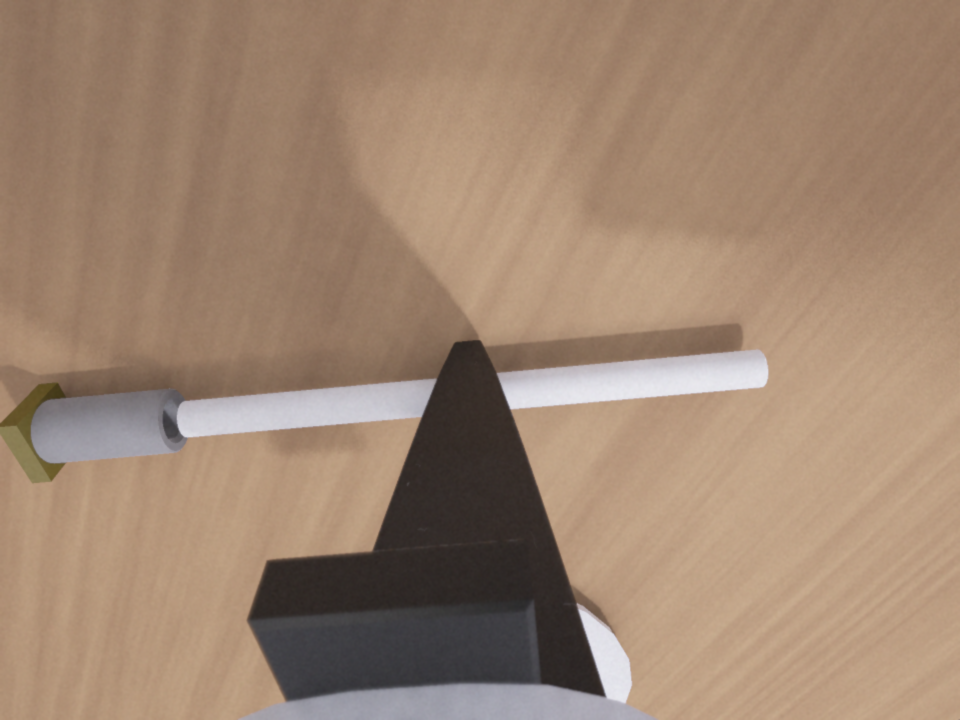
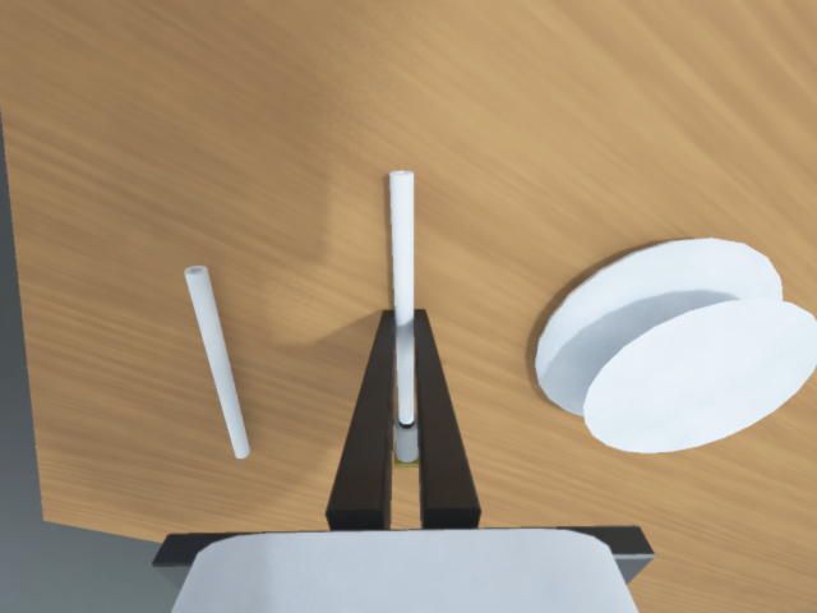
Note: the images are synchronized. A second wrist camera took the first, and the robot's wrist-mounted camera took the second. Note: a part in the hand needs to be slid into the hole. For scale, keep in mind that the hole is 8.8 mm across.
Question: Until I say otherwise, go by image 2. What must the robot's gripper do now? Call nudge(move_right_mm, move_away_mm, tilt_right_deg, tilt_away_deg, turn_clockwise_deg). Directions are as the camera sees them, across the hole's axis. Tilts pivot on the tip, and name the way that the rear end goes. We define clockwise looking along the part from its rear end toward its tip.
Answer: nudge(0.0, -0.1, 0, 0, 0)
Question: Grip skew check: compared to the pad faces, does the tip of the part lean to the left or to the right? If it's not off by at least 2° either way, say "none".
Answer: none
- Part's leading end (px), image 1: [186, 419]
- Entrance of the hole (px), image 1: [174, 420]
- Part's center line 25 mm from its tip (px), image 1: [290, 409]
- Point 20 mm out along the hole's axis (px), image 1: [257, 412]
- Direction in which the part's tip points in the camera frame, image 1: [-0.99, 0.09, 0.05]
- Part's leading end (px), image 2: [406, 417]
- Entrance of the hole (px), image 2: [406, 421]
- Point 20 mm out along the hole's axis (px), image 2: [406, 397]
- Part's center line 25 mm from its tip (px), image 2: [405, 387]
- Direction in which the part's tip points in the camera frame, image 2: [0.01, 0.84, 0.54]
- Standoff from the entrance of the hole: 3 mm
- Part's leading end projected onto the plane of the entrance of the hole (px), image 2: [406, 421]
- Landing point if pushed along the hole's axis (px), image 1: [175, 420]
